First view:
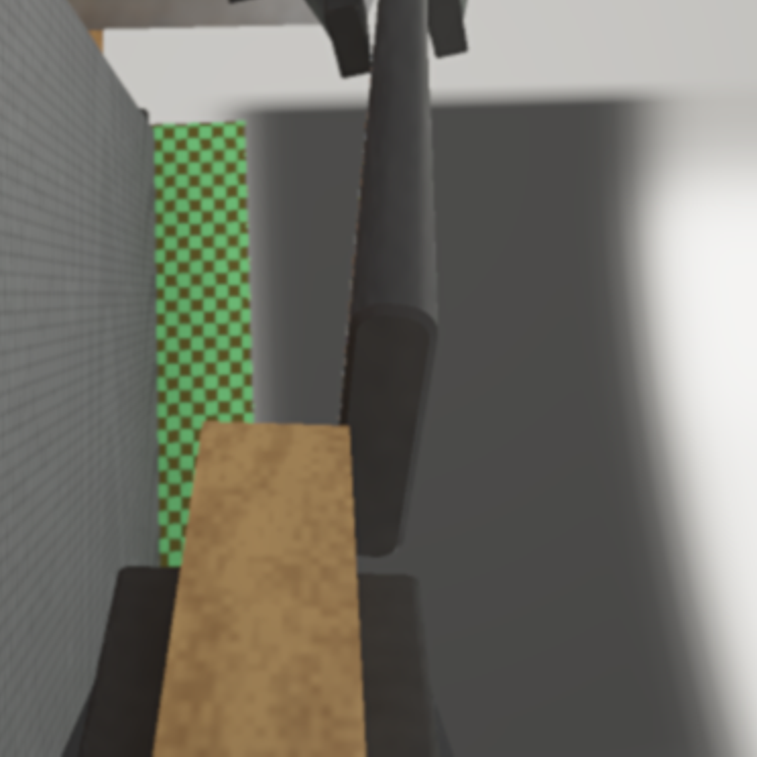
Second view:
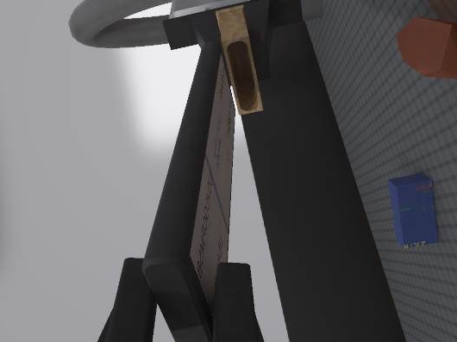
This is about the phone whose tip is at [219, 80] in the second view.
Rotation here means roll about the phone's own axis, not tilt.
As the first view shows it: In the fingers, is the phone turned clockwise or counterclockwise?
clockwise
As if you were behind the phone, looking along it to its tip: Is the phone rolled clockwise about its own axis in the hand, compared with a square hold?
no
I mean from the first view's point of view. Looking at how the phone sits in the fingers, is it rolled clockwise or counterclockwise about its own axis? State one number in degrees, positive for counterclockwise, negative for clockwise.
-17
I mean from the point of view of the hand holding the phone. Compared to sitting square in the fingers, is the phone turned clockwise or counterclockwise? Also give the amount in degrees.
counterclockwise, 17°
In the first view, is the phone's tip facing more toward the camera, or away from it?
toward
